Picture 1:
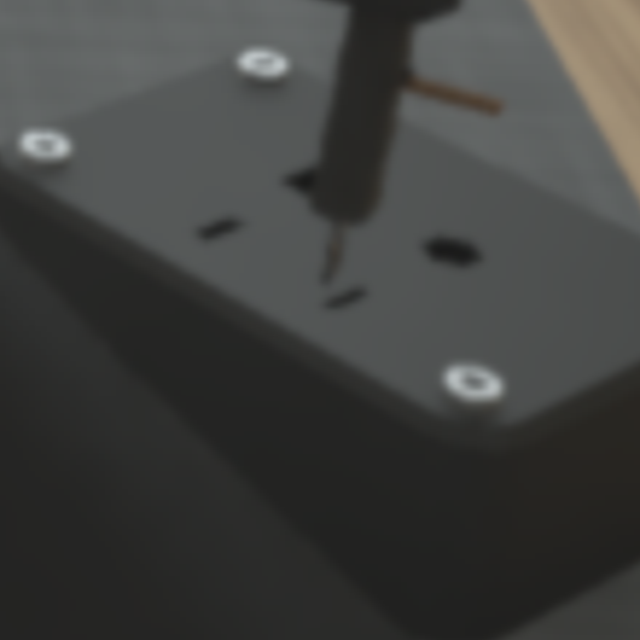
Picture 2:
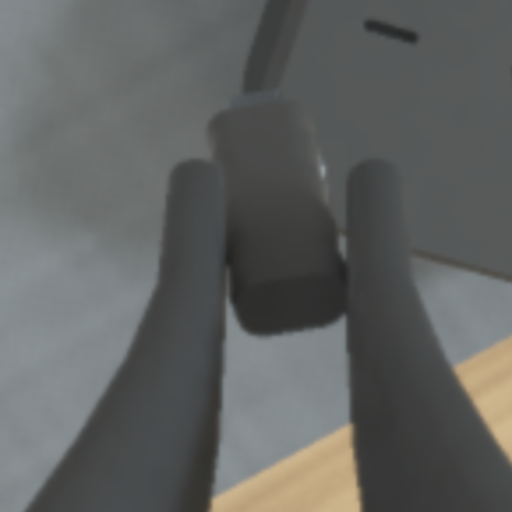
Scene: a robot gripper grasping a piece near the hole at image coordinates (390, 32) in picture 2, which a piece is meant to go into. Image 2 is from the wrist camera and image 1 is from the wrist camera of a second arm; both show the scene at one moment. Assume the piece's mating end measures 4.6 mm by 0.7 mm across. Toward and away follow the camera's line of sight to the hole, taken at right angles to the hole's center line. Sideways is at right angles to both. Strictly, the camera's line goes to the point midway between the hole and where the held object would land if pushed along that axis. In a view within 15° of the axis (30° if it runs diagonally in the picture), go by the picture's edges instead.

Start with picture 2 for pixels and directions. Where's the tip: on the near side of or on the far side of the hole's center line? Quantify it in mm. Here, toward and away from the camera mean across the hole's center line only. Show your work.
Picture 2: tip at (253, 96), hole at (390, 32)
Picture 1: tip at (329, 275), hole at (345, 298)
Let g be the gap along the axis, d the offset away from picture 2's camera, and s the offset to the right in picture 2
s ≈ -12.0 mm
In picture 2 it looks 4.1 mm out along the axis: 0.38 g + 0.92 d + 0.07 s = 4.1
In picture 1 it looks 1.6 mm out along the axis: 0.87 g - 0.13 d + 0.48 s = 1.6
Solving: g = 8.7 mm, d = 1.8 mm
=> far side, 1.8 mm

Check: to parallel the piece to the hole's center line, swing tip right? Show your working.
Tip at (253, 96)
30 mm back along its center line: (286, 273)
If it were straight, that would be at (247, 263)
The difference has a component of 37.7 px right
At about 13.89 px/mm, that's 37.7 / 13.89 = 2.7 mm
Its back end leans asin(2.7 / 30) = 5° that way, so its tip points left
=> yes

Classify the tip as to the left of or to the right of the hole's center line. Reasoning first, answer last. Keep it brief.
Tip at (253, 96), hole at (390, 32)
Gap along the axis ≈ 8.7 mm
Pushed straight in, it lands at (254, 57)
Its miss has a component of 136.9 px left
Scale that way ≈ 11.4 px/mm
Offset = 136.9 / 11.4 = 12.0 mm
=> left

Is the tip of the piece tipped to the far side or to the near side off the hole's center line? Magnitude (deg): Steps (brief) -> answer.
If it were straight, the piece would be seen about 24° from end-on
It's seen about 25° from end-on
Its back end leans 25 - 24 = 1° to the far side, so its tip points to the near side
=> near side, 1°

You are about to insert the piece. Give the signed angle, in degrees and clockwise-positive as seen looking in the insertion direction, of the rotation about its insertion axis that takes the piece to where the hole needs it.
+25°

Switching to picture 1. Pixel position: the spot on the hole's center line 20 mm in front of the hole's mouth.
(375, 87)

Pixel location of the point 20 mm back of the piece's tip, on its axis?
(376, 47)

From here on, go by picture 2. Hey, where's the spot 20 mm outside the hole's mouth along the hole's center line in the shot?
(401, 126)

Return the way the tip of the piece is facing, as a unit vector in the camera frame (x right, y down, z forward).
[-0.09, -0.37, 0.93]

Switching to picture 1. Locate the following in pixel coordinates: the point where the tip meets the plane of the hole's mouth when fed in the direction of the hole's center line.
(316, 369)
